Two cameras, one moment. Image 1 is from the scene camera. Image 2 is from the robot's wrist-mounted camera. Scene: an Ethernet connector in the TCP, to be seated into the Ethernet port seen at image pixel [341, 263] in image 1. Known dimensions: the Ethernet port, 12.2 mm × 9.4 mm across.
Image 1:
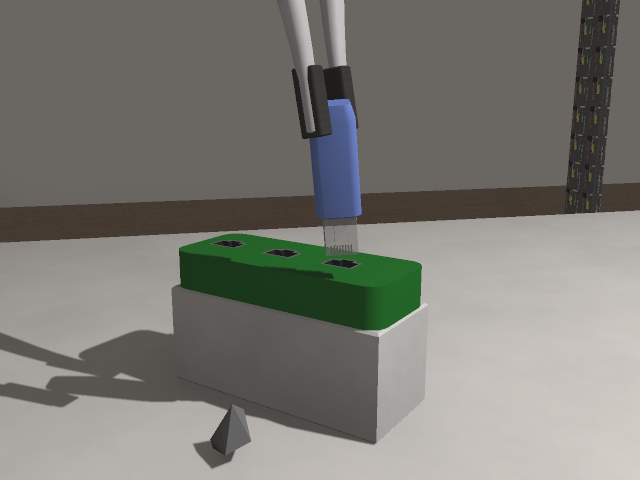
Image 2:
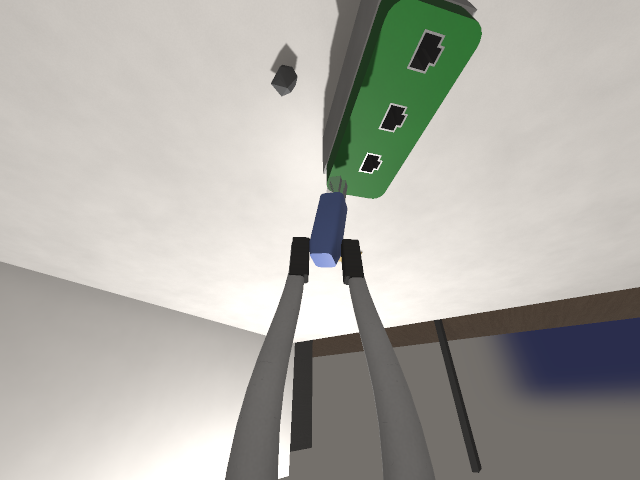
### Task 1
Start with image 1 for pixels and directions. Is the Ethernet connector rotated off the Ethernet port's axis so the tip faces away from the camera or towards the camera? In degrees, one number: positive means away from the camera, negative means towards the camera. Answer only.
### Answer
9.0
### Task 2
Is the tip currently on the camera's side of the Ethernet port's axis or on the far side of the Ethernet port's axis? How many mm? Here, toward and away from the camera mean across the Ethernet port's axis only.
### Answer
Camera's side, 20.1 mm
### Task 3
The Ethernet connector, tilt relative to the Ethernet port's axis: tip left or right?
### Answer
Right
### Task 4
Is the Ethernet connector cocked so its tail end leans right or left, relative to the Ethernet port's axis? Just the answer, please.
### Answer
Left
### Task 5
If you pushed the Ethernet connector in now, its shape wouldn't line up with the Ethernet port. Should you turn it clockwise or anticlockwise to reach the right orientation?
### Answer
Turn it clockwise.
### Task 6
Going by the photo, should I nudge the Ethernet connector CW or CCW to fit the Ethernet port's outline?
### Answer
Nudge it 30.6° CW.
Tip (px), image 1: (342, 252)
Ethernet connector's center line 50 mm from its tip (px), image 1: (331, 112)
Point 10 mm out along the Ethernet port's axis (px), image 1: (341, 238)
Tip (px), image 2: (337, 183)
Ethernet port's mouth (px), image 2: (369, 163)
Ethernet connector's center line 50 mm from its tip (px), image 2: (324, 254)
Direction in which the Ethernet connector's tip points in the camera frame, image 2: [0.17, -0.80, 0.57]
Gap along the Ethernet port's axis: 9.9 mm
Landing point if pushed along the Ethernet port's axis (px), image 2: (336, 172)
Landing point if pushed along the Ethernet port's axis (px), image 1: (341, 278)
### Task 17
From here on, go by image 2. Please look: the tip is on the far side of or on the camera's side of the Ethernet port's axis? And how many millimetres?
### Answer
Far side, 2.7 mm
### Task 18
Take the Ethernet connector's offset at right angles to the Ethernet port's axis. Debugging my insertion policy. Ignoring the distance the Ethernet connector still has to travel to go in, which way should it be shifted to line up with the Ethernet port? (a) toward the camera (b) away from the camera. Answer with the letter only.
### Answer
a
